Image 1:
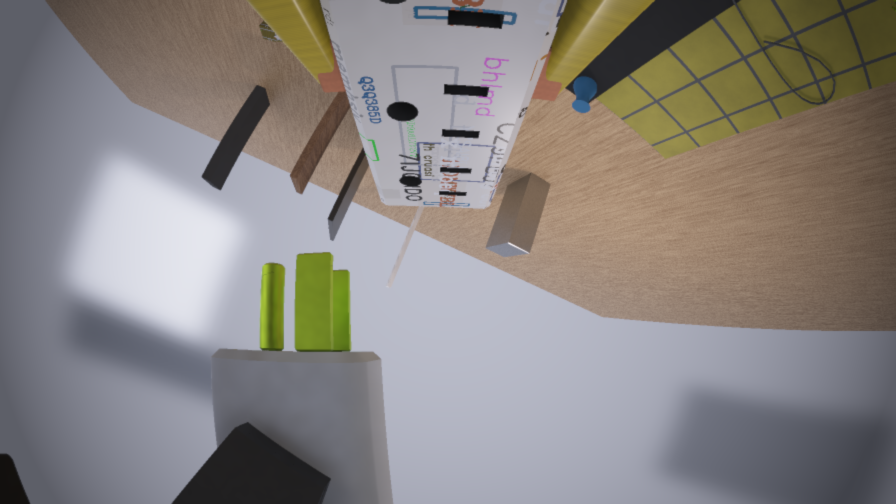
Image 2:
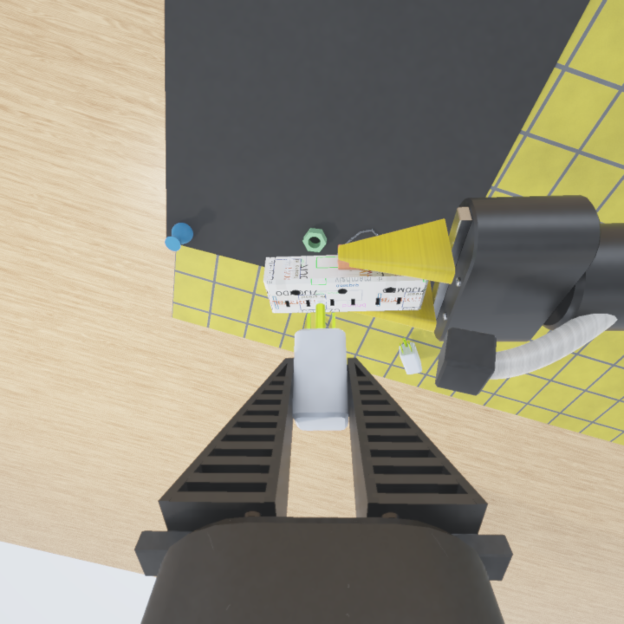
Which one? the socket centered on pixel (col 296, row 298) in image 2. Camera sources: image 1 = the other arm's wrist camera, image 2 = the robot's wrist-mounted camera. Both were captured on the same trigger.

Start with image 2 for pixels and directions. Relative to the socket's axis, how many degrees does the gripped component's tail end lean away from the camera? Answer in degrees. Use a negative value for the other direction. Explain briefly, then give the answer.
If it were straight, the gripped component would be seen about 56° from end-on
It's seen about 61° from end-on
Its tail end leans 61 - 56 = 5° farther from the camera, so its tip points closer to the camera
Answer: 5
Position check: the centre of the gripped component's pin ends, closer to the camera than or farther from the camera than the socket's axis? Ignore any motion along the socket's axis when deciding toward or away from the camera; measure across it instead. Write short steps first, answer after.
Image 2: tip at (321, 310), socket at (296, 298)
Image 1: tip at (300, 263), socket at (433, 181)
Let g be the gap along the axis, d the offset away from image 2's camera, and s the offset to the right in image 2
s ≈ 13.5 mm
In image 2 it looks 5.4 mm out along the axis: 0.81 g + 0.59 d - 0.02 s = 5.4
In image 1 it looks -24.8 mm across the axis (right is positive): 1.0 d + 0.09 s = -24.8
Solving: g = 25.9 mm, d = -26.0 mm
Answer: Closer
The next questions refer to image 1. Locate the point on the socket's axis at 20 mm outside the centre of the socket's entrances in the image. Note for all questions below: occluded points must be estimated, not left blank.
(430, 258)
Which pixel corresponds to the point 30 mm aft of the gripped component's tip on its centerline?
(303, 423)
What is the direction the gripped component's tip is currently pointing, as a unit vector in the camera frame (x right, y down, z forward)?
[-0.07, -0.96, 0.28]
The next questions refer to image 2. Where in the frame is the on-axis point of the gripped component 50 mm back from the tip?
(321, 408)
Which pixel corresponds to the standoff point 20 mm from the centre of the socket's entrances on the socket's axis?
(295, 326)
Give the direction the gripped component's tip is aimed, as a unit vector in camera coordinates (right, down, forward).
[0.01, -0.87, 0.49]
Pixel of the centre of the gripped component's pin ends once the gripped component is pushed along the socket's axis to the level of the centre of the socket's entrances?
(321, 271)
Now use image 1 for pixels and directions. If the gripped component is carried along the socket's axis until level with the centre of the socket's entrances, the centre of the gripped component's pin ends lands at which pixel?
(321, 146)
